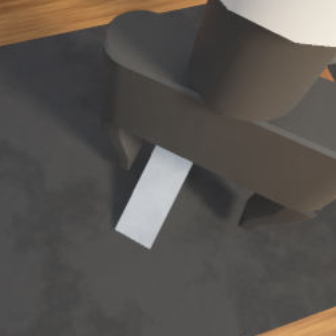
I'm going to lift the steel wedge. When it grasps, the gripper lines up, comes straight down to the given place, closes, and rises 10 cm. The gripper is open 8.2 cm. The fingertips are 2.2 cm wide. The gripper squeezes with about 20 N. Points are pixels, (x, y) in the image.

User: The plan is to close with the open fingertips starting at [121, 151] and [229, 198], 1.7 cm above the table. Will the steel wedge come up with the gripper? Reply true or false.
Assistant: true
